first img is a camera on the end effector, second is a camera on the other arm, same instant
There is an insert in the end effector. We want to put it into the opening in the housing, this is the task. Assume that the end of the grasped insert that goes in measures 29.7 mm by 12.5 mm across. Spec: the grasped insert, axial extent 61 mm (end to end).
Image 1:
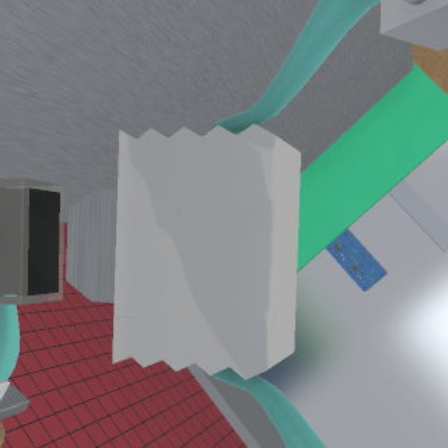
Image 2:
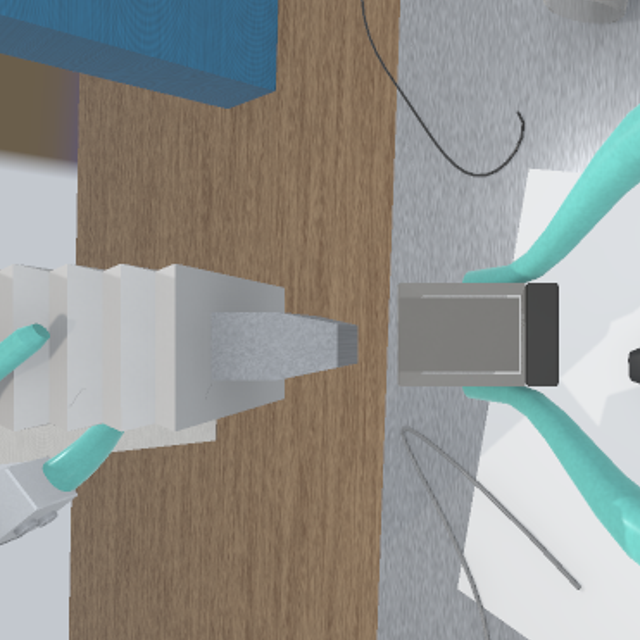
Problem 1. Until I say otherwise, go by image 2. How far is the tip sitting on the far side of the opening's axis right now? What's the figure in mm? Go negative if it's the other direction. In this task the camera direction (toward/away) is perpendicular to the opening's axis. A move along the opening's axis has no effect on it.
-0.6

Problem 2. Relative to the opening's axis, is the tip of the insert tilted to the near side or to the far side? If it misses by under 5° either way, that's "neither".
neither

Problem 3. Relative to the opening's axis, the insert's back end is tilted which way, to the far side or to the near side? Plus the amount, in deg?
near side, 1°

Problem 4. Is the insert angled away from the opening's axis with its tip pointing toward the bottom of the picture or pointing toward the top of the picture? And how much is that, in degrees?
0°

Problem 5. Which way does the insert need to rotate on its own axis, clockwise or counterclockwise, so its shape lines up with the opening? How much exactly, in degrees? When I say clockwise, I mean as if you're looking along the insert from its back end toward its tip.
0°

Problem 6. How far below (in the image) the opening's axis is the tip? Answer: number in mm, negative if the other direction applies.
2.1

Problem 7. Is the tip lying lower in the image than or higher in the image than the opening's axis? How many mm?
lower, 2.1 mm
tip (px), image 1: (76, 244)
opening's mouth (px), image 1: (44, 242)
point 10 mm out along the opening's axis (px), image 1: (72, 242)
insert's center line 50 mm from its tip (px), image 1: (241, 251)
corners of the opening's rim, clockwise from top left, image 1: (29, 187), (60, 192), (58, 292), (27, 295)
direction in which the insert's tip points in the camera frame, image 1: [-0.94, -0.04, 0.34]
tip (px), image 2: (348, 344)
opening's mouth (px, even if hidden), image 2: (410, 334)
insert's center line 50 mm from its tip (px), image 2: (103, 344)
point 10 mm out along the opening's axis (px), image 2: (362, 334)
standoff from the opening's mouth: 12.8 mm
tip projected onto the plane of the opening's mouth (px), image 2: (410, 344)
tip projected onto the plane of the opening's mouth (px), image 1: (39, 244)
